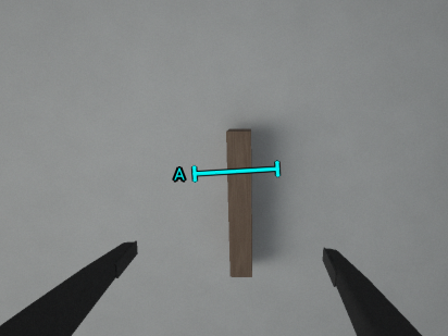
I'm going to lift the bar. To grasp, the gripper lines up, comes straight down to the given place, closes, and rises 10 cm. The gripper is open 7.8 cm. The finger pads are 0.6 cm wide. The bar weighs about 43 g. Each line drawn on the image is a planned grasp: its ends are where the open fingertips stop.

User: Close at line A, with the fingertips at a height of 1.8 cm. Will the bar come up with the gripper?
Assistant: Yes
